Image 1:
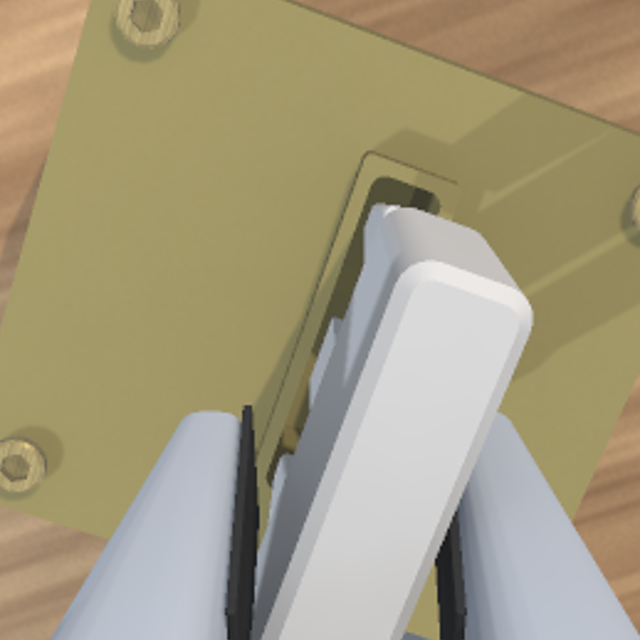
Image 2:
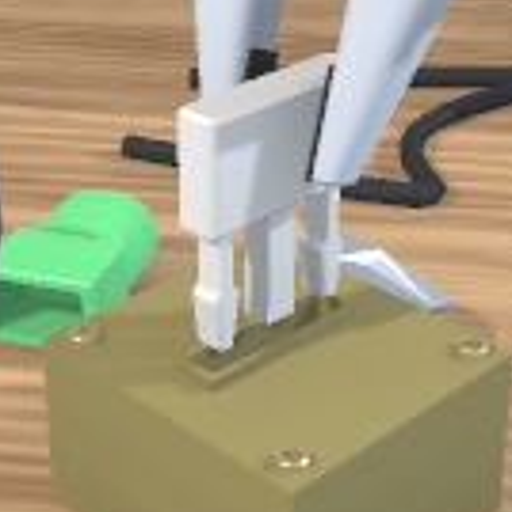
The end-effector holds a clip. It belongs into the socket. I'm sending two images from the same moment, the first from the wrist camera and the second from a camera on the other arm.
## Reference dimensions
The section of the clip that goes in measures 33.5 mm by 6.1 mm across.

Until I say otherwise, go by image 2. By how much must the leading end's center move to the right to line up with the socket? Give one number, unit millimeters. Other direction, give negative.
-0.1
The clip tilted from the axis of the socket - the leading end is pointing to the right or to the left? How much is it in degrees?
0°
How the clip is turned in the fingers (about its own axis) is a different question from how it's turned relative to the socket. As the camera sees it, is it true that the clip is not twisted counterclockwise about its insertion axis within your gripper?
Yes
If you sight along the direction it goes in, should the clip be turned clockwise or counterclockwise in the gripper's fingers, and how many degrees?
Counterclockwise, 20 degrees
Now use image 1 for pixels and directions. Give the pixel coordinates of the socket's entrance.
[350, 347]
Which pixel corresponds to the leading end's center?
[350, 356]
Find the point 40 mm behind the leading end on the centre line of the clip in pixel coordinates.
[369, 508]
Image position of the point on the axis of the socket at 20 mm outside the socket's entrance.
[358, 406]
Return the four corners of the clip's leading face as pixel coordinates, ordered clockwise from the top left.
[374, 201], [434, 223], [328, 499], [272, 481]
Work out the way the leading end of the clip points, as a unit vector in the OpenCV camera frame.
[-0.03, -0.36, 0.93]
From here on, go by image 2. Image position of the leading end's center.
[269, 314]
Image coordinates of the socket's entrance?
[268, 330]
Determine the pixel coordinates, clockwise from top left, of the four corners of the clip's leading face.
[197, 338], [313, 279], [337, 291], [220, 352]
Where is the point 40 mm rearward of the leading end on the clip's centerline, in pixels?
[272, 115]
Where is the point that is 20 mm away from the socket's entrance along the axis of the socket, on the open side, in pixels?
[269, 235]
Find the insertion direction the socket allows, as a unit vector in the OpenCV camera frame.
[-0.01, 0.90, 0.44]
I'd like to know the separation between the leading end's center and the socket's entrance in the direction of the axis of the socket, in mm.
3.4 mm
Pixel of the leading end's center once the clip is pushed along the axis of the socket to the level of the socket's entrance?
[268, 330]
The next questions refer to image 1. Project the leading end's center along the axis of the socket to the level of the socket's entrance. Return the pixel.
[349, 347]
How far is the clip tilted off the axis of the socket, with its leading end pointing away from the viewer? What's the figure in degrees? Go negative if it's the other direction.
0
